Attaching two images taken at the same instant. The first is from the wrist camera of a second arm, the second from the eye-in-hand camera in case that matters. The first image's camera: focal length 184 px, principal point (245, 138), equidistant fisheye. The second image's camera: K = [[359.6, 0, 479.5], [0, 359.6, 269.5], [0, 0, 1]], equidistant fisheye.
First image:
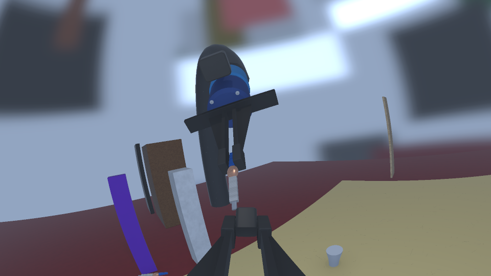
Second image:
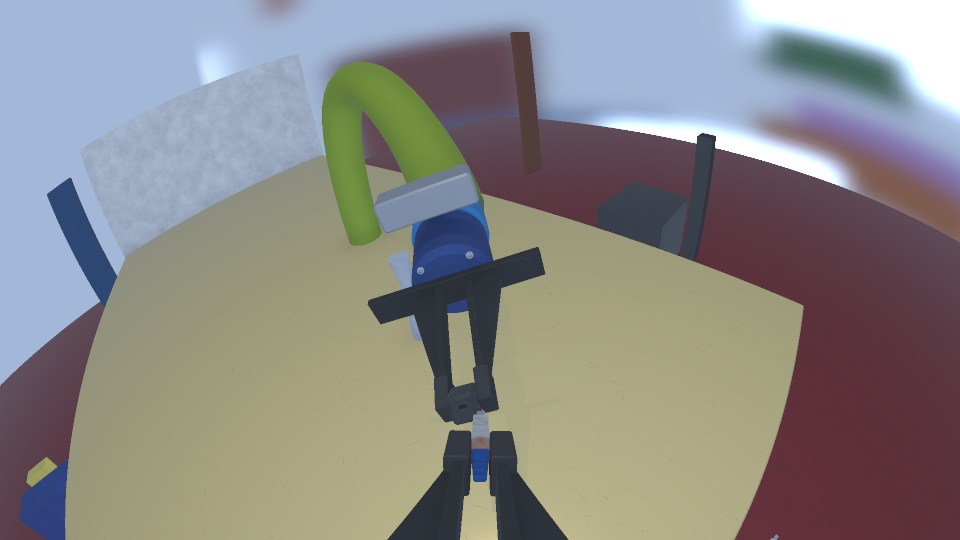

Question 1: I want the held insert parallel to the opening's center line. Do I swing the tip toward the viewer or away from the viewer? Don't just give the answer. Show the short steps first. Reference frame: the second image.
If it were straight, the held insert would be seen about 24° from end-on
It's seen about 20° from end-on
Its back end leans 24 - 20 = 4° toward the viewer, so its tip points away from the viewer
Answer: toward
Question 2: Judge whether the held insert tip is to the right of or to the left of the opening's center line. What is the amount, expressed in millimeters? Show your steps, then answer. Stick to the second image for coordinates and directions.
Tip at (480, 412), opening at (462, 407)
Gap along the axis ≈ 2.8 mm
Pushed straight in, it lands at (481, 410)
Its miss has a component of 18.7 px to the right
Scale that way ≈ 2.19 px/mm
Offset = 18.7 / 2.19 = 8.5 mm
Answer: right, 8.5 mm
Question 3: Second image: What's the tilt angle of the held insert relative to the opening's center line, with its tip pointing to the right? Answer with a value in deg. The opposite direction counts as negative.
-3
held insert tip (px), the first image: (234, 209)
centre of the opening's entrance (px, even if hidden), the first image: (245, 210)
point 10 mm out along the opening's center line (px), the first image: (245, 198)
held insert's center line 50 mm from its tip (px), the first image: (232, 160)
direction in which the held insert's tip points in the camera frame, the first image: [0.08, 0.60, -0.80]
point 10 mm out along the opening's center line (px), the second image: (459, 415)
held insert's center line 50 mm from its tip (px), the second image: (480, 463)
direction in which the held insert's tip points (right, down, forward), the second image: [0.01, 0.05, 1.00]
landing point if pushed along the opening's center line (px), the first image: (234, 212)
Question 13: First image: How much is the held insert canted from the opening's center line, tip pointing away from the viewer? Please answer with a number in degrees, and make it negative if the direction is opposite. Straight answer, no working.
1
